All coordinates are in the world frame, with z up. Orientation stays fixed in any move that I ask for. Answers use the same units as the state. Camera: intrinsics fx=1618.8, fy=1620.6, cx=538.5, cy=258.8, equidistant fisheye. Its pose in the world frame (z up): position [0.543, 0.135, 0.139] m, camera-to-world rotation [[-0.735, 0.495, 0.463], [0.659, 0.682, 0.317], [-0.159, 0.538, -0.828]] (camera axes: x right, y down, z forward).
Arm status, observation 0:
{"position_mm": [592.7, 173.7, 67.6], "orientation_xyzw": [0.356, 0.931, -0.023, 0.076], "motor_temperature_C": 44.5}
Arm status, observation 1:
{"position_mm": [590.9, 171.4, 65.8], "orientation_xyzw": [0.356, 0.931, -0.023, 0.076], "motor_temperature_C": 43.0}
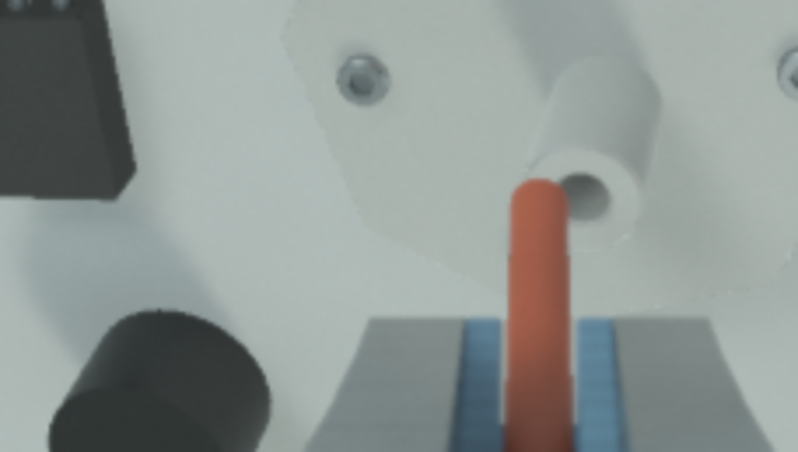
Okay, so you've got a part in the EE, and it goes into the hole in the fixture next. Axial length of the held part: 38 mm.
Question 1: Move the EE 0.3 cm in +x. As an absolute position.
[593.9, 171.4, 65.8]

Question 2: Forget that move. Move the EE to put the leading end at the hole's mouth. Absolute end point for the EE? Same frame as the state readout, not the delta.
[593.0, 176.6, 56.2]
